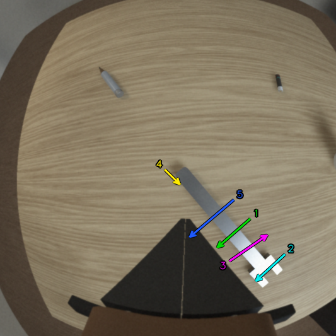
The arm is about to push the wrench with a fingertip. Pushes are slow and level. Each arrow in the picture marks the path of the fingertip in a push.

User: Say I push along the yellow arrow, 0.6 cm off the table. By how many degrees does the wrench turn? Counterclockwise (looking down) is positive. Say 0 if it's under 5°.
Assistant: 0
